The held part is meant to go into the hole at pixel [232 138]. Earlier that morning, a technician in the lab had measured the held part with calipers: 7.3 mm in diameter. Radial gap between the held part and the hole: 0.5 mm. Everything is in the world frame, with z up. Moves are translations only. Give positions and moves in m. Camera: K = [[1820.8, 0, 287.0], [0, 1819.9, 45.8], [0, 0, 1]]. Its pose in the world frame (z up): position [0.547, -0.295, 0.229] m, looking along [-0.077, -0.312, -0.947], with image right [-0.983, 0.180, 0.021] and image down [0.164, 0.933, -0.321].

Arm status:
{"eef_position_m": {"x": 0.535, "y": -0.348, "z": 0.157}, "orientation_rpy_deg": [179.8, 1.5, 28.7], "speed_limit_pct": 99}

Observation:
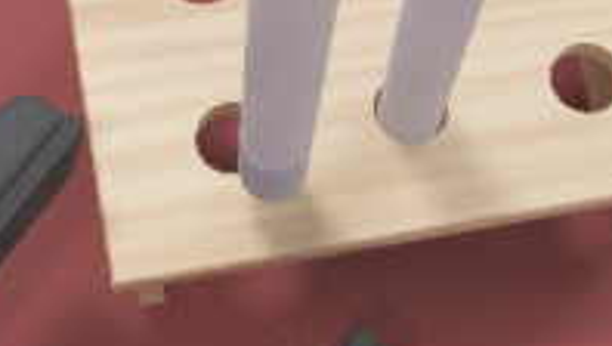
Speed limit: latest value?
99%
